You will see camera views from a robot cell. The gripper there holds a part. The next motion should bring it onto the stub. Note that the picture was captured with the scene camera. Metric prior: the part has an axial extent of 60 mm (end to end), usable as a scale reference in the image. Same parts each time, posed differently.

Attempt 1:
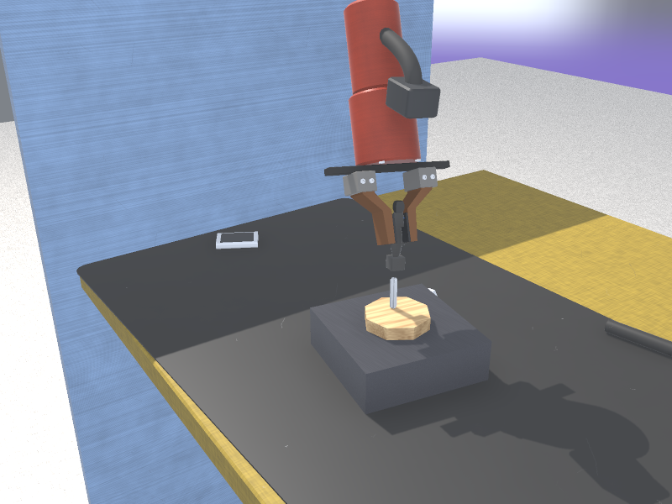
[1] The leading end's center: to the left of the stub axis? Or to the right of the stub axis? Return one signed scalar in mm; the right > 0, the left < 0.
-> 0.8
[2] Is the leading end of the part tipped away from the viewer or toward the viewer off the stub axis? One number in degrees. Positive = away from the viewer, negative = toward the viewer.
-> -7
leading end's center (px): (395, 268)
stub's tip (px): (393, 277)
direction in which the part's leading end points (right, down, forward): [-0.03, 0.95, 0.30]

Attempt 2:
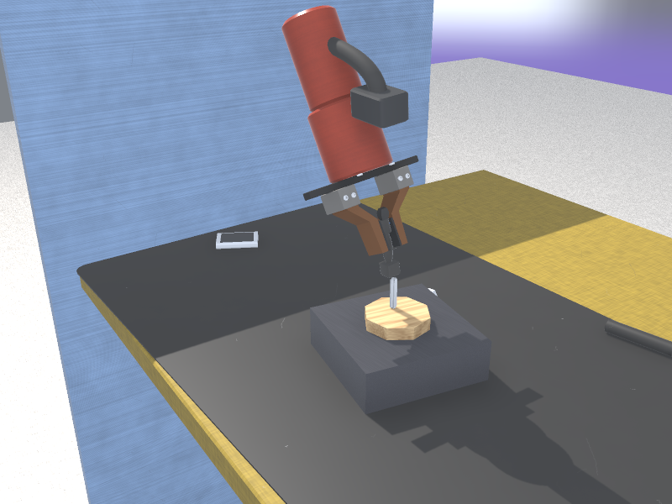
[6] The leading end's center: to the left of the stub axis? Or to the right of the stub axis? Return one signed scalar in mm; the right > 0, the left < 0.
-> -3.0
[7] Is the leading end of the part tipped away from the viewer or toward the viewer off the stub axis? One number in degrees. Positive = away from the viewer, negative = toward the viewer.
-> -3
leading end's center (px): (390, 274)
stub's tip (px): (393, 277)
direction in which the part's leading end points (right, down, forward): [0.14, 0.92, 0.36]

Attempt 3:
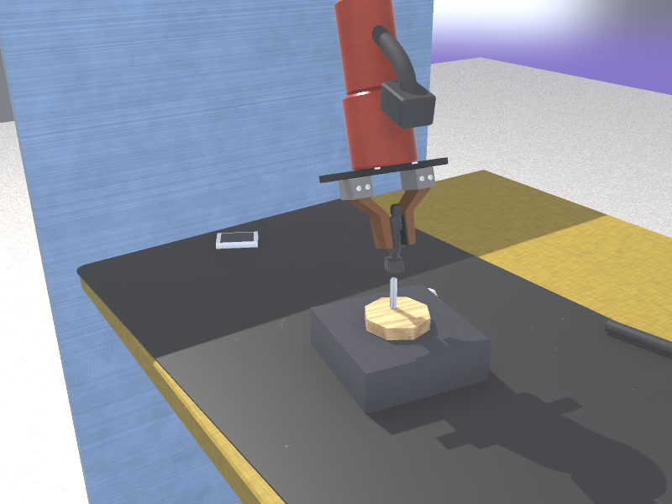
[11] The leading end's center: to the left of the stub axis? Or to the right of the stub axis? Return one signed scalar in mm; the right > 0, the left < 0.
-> 0.0
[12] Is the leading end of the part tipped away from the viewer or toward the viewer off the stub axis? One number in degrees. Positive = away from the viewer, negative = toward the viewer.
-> 0
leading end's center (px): (394, 270)
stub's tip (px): (393, 277)
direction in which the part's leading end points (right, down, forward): [0.01, 0.91, 0.42]
